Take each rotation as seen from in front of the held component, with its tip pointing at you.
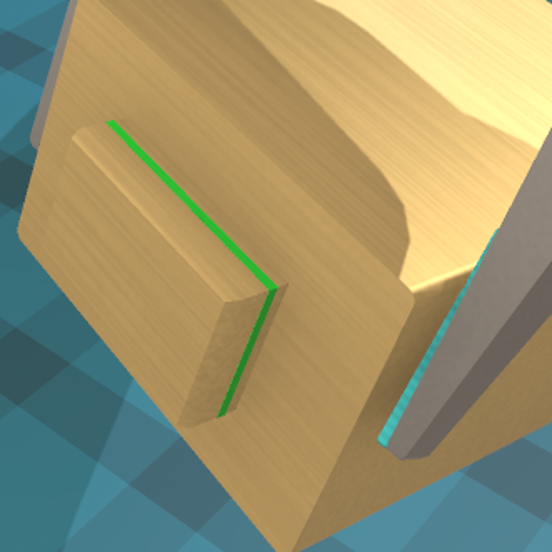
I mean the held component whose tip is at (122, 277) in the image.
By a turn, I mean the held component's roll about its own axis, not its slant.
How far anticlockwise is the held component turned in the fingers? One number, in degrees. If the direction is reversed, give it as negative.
-8

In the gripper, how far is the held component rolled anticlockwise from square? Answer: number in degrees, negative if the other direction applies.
-8
